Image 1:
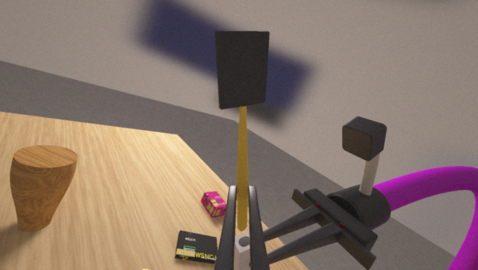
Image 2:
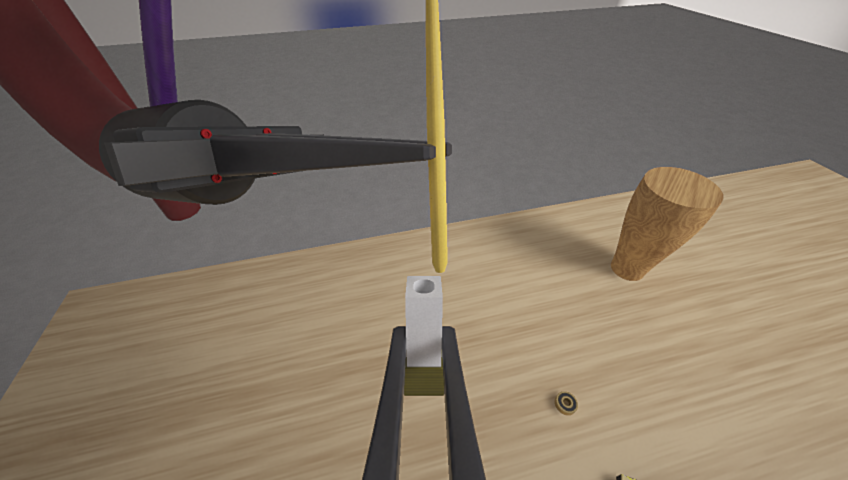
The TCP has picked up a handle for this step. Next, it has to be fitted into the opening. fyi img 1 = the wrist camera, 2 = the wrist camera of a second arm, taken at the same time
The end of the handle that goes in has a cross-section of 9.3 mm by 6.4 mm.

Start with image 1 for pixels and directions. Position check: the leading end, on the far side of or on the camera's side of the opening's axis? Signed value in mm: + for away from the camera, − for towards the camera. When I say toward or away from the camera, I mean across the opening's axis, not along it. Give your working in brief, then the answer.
Image 1: leading end at (242, 229), opening at (244, 241)
Image 2: leading end at (440, 270), opening at (424, 286)
Let g be the gap along the axis, d the offset away from image 1's camera, and s the offset to the right in image 1
s ≈ -3.2 mm
In image 1 it looks 9.5 mm out along the axis: 0.59 g + 0.81 d + 0.01 s = 9.5
In image 2 it looks 6.6 mm out along the axis: 0.86 g - 0.27 d - 0.43 s = 6.6
Solving: g = 8.0 mm, d = 6.0 mm
So: 6.0
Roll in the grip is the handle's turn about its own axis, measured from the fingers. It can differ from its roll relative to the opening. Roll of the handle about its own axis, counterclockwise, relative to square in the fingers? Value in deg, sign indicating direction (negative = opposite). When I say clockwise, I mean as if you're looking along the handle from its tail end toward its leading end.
26
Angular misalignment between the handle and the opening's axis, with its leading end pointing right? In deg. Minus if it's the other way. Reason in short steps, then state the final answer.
Leading end at (242, 229)
50 mm back along its center line: (242, 188)
If it were straight, that would be at (245, 185)
The difference has a component of 2.5 px left
At about 1.26 px/mm, that's 2.5 / 1.26 = 2.0 mm
Its tail end leans asin(2.0 / 50) = 2° that way, so its leading end points right
So: 2
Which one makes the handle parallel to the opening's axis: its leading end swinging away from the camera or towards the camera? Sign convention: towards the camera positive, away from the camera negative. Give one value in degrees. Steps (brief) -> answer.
If it were straight, the handle would be seen about 39° from end-on
It's seen about 35° from end-on
Its tail end leans 39 - 35 = 4° towards the camera, so its leading end points away from the camera
So: 4
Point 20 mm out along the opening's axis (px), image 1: (246, 225)
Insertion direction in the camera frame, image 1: [-0.04, 0.91, 0.41]
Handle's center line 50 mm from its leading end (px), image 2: (436, 146)
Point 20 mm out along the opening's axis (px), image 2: (424, 243)
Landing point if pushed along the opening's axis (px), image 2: (439, 286)
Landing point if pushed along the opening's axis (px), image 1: (241, 235)
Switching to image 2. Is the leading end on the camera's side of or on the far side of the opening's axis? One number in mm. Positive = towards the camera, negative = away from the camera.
0.3
